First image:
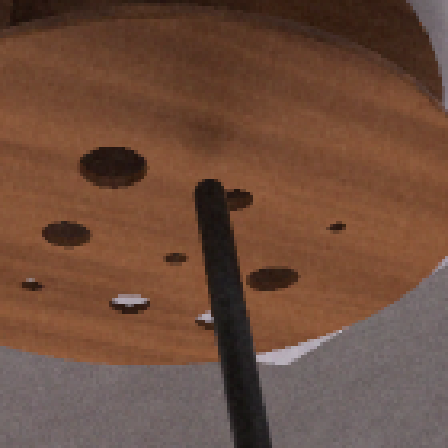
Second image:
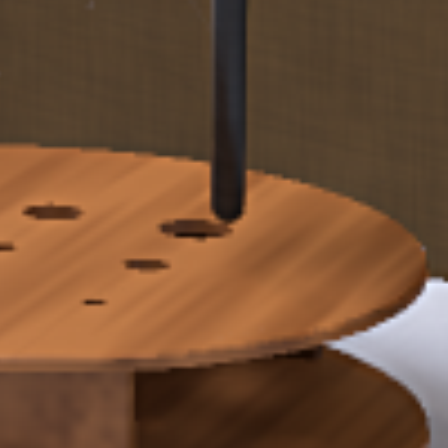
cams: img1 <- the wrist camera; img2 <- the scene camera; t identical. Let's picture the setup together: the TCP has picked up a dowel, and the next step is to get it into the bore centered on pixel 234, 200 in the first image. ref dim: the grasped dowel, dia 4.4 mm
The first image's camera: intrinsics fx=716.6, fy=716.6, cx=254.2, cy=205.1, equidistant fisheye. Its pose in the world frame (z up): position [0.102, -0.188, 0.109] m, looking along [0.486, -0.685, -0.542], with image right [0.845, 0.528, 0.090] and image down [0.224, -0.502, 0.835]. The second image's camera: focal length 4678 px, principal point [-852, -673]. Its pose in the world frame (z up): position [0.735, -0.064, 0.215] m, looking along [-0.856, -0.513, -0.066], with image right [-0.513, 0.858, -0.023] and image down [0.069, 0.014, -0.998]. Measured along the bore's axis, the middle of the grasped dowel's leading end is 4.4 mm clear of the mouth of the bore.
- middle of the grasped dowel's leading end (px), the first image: [207, 181]
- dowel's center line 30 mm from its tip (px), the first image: [243, 391]
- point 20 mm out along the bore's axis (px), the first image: [245, 319]
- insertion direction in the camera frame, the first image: [-0.09, -0.84, 0.54]
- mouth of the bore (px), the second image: [146, 264]
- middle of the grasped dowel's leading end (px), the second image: [227, 222]
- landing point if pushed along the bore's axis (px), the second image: [228, 254]
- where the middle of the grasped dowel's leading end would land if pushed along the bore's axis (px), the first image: [206, 156]
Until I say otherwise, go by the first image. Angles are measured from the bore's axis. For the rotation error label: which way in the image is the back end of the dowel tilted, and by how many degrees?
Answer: Right, 5°
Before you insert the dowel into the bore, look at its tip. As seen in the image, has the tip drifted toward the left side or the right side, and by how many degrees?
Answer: The left side, 5 degrees
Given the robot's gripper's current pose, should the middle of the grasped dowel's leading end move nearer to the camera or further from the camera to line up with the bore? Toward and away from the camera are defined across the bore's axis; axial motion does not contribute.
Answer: further
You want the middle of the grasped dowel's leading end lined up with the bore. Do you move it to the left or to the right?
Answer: right
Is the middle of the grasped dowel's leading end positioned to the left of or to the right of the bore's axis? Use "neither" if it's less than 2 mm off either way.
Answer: left
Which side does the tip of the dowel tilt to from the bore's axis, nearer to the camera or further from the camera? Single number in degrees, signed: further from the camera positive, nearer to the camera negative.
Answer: 0
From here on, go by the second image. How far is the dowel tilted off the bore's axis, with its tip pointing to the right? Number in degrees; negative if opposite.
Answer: -1
